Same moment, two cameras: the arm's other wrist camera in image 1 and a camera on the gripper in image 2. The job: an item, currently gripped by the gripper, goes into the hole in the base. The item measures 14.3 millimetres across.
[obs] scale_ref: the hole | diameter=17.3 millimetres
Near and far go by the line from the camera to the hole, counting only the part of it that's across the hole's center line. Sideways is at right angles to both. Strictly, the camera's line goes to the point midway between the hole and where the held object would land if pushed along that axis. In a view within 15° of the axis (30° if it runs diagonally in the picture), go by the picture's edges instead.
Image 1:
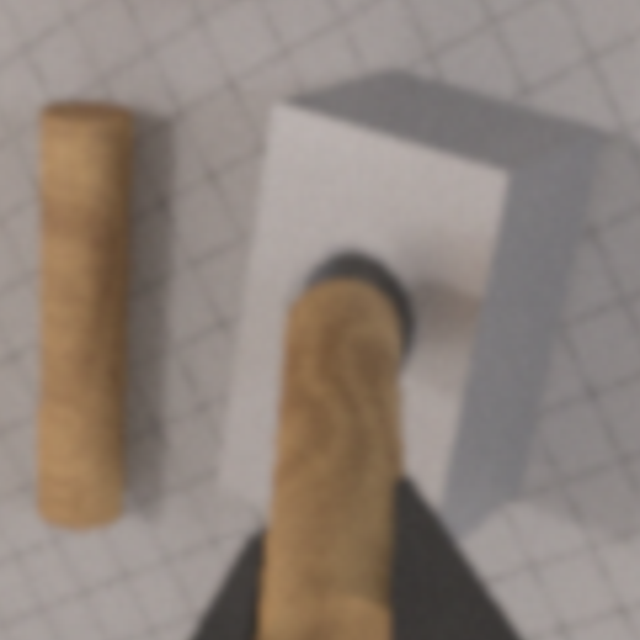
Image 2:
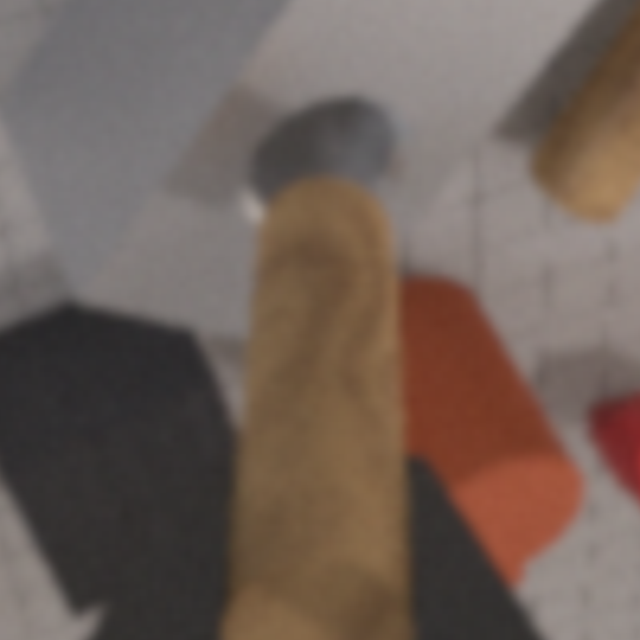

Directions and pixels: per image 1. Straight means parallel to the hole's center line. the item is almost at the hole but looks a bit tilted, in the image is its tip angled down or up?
its tip is angled up.
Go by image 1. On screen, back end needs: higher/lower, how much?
Higher, 22°
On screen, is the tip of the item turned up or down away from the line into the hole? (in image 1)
up
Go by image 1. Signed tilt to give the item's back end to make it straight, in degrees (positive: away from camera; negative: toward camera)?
+20°
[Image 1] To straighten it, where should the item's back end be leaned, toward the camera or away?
It should be leaned away from the camera.
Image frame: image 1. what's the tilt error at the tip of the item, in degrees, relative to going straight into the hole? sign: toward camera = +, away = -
-20°
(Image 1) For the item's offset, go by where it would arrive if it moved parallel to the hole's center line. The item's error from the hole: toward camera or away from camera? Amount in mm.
Toward camera, 4.3 mm.
